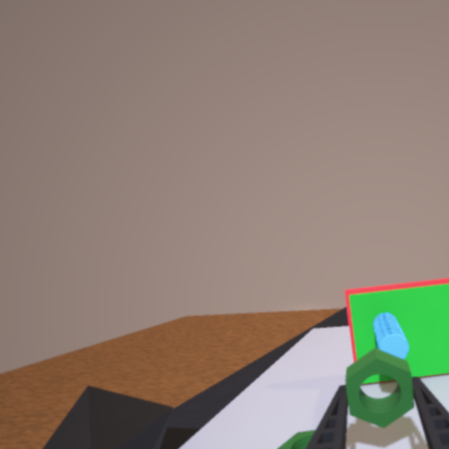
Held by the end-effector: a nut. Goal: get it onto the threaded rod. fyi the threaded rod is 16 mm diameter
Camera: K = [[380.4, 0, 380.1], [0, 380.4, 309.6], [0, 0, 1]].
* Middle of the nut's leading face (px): (378, 380)
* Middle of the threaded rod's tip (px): (394, 348)
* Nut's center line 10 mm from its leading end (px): (379, 390)
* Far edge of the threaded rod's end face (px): (397, 361)
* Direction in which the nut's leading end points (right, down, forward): [-0.05, -0.22, 0.98]
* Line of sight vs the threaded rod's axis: 17.8 degrees
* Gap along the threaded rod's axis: 35.9 mm
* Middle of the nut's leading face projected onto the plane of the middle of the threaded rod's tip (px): (374, 354)
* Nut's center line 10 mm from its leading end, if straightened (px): (380, 389)
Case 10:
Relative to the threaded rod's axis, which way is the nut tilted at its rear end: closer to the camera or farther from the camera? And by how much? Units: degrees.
Farther, 1.2 degrees
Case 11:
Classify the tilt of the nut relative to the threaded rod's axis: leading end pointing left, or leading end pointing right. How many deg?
Right, 1.6 degrees
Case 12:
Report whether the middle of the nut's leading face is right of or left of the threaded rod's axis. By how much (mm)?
Left, 10.8 mm
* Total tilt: 2.0 degrees
